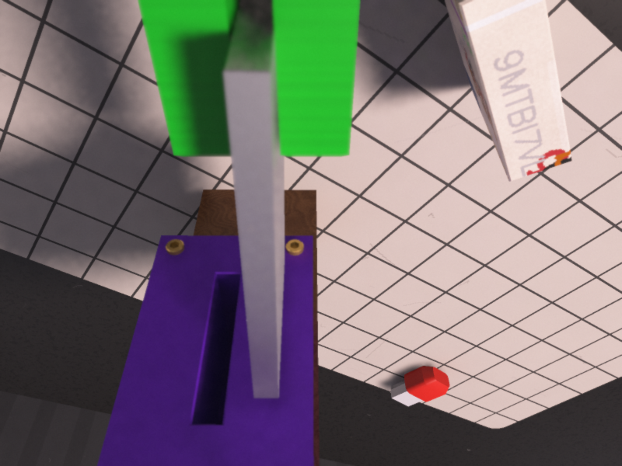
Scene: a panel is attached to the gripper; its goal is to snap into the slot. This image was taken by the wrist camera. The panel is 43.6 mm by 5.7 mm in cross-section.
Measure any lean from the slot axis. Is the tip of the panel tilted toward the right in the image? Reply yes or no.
no
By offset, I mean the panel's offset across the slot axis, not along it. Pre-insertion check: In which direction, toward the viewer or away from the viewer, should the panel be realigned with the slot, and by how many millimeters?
Toward the viewer, 1 mm
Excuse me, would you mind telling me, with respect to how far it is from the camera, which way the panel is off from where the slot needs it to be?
Too far from the camera
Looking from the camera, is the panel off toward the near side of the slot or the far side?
Far side
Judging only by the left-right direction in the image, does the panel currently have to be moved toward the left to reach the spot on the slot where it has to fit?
Yes
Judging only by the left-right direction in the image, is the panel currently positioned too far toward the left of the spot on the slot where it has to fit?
No
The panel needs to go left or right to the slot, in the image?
Left
